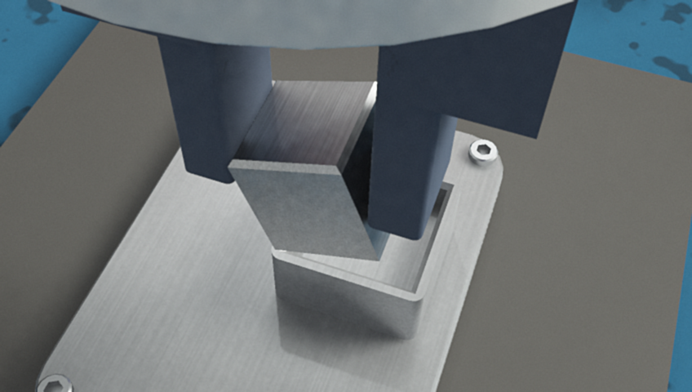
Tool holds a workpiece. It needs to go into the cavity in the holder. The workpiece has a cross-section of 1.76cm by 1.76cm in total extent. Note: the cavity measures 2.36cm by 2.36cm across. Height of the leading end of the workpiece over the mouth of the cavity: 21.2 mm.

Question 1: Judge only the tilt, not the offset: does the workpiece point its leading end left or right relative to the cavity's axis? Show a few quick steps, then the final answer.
Leading end at [346, 213]
20 mm back along its center line: [305, 121]
If it were straight, that would be at [349, 128]
The difference has a component of 45.3 px left
At about 7.25 px/mm, that's 45.3 / 7.25 = 6.2 mm
Its tail end leans asin(6.2 / 20) = 18° that way, so its leading end points right
=> Right
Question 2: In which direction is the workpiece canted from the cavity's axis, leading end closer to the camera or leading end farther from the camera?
Closer
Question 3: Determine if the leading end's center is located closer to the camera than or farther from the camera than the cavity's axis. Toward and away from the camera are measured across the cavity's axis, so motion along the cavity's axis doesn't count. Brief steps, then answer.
Leading end at [346, 213], cavity at [369, 216]
Gap along the axis ≈ 21.2 mm
Pushed straight in, it lands at [344, 284]
Its miss has a component of 68.3 px closer to the camera
Scale that way ≈ 4.65 px/mm
Offset = 68.3 / 4.65 = 14.7 mm
=> Closer
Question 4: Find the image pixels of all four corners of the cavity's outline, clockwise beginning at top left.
[331, 153], [447, 187], [411, 287], [286, 248]
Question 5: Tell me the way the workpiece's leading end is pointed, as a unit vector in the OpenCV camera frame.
[0.29, 0.65, 0.70]
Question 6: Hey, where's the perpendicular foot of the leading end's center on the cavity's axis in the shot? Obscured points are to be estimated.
[374, 142]
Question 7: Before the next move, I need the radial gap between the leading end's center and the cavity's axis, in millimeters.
15.2 mm
